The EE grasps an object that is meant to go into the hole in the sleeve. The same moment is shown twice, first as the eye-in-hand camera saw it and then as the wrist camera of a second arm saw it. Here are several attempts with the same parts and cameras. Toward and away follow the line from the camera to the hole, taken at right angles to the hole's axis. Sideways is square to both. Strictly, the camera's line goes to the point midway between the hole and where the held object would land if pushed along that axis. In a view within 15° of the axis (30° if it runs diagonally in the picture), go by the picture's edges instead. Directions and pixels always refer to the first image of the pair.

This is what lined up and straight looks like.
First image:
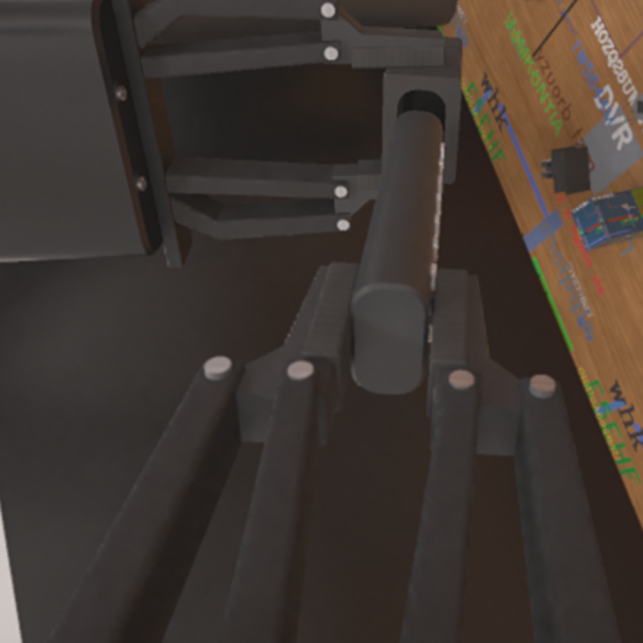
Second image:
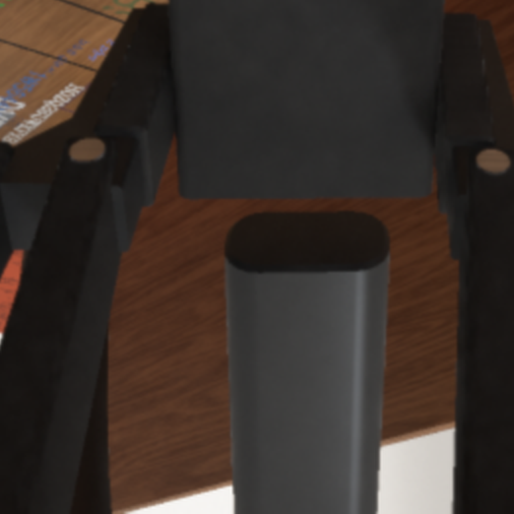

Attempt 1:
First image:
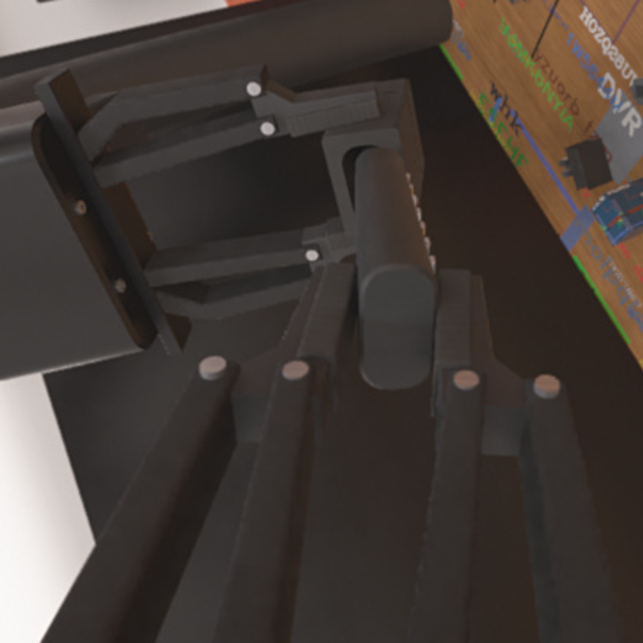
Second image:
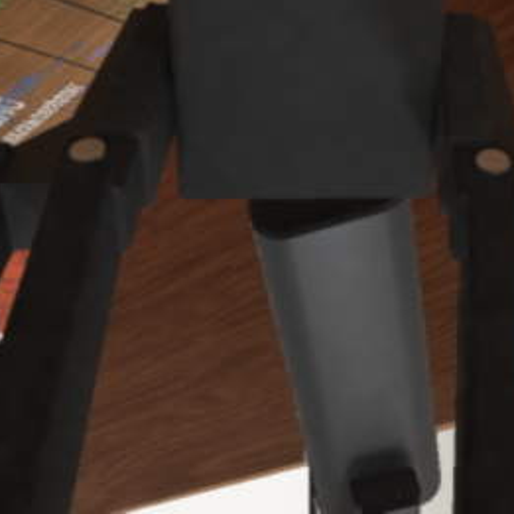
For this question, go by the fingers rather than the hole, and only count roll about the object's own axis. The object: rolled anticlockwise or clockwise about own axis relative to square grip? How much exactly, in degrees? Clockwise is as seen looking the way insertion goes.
1 degree anticlockwise
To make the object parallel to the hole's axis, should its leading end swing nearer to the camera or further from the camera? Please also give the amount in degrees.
11 degrees nearer
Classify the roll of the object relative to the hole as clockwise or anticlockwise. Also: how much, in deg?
12 degrees clockwise

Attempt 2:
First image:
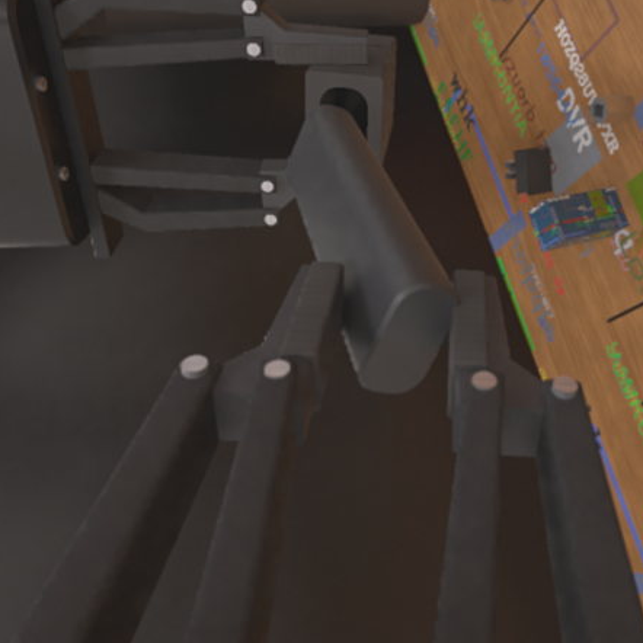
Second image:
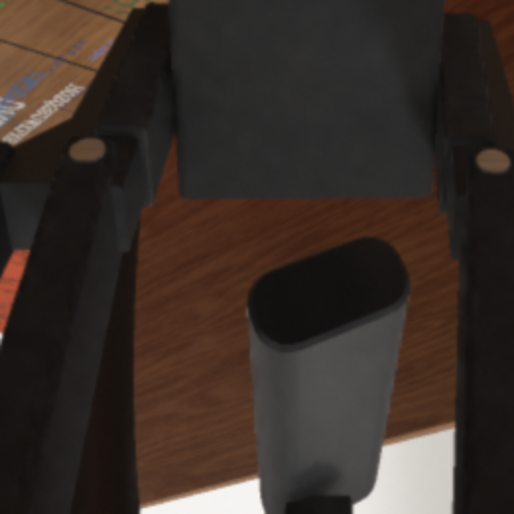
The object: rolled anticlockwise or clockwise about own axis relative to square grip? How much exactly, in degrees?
24 degrees clockwise
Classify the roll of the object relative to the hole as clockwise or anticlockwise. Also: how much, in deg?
22 degrees clockwise

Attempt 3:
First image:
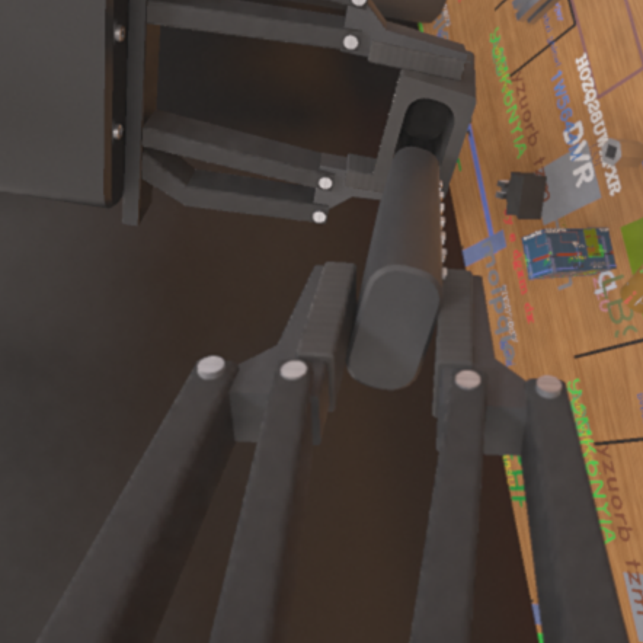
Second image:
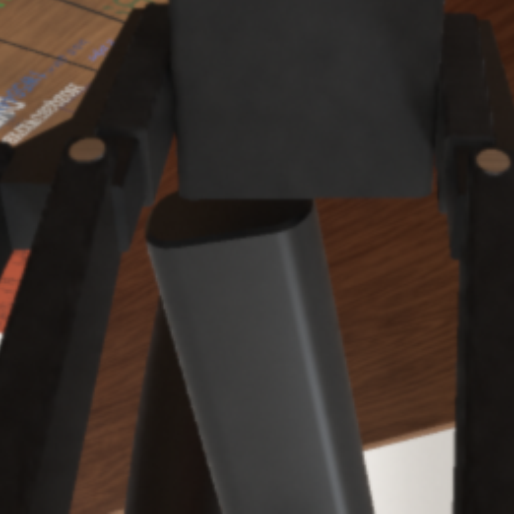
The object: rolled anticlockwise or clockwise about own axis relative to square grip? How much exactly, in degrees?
14 degrees clockwise
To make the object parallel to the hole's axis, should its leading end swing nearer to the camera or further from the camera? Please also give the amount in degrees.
9 degrees nearer
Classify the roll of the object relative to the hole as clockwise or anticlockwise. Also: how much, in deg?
1 degree clockwise

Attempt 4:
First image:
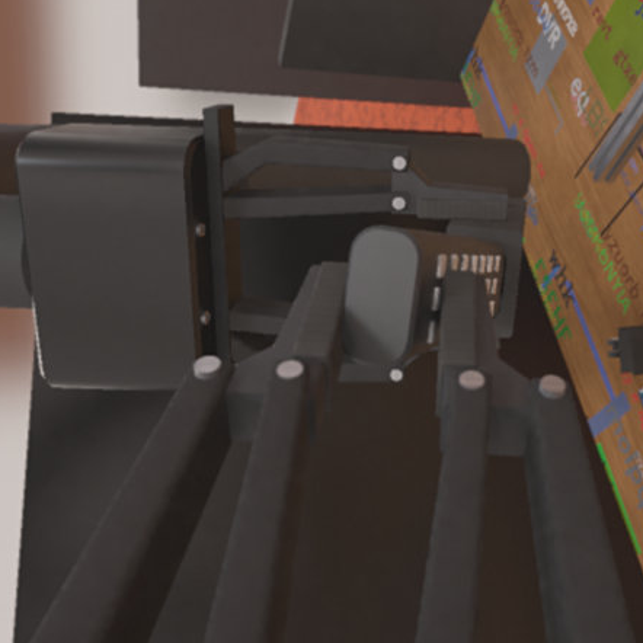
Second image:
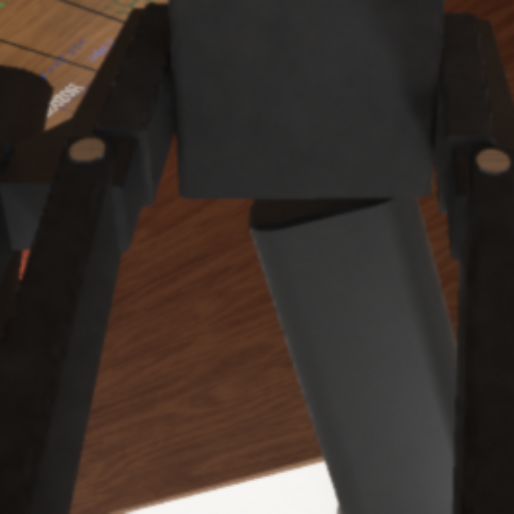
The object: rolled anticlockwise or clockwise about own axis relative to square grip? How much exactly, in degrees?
4 degrees clockwise
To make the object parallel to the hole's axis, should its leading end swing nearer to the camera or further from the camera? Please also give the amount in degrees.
14 degrees nearer
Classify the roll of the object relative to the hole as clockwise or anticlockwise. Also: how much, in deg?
0 degrees
